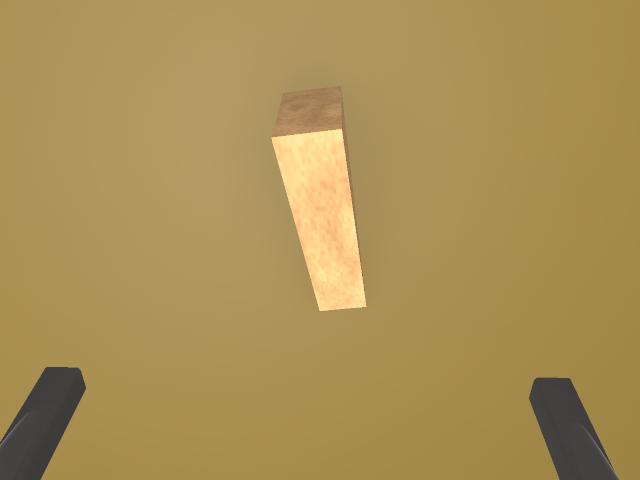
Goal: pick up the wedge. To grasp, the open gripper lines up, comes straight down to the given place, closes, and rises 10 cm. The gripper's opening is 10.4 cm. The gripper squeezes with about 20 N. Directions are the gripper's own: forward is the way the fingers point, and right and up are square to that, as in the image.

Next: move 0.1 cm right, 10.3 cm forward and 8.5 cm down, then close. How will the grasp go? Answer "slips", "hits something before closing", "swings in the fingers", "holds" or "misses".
misses

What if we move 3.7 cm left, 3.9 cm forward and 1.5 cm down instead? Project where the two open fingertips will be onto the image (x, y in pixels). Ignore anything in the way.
(24, 316) and (362, 323)
